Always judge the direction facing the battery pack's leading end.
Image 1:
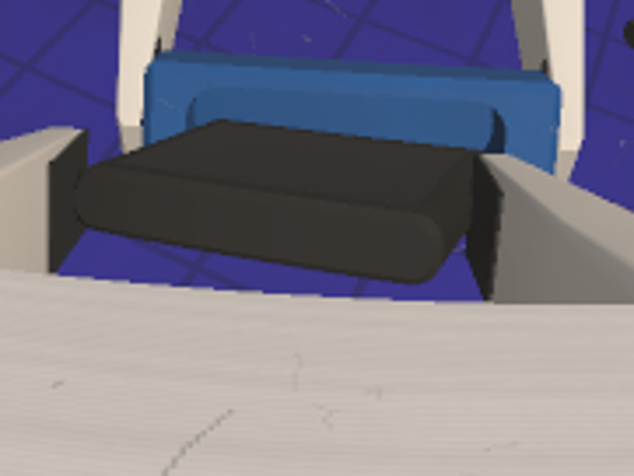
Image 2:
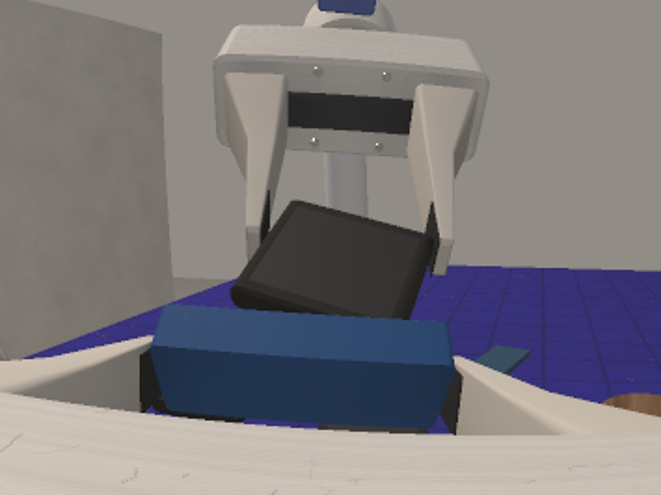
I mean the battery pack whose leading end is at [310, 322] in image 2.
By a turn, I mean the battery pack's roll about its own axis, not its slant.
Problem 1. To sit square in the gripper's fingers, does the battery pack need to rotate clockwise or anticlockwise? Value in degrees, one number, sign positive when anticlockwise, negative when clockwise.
0
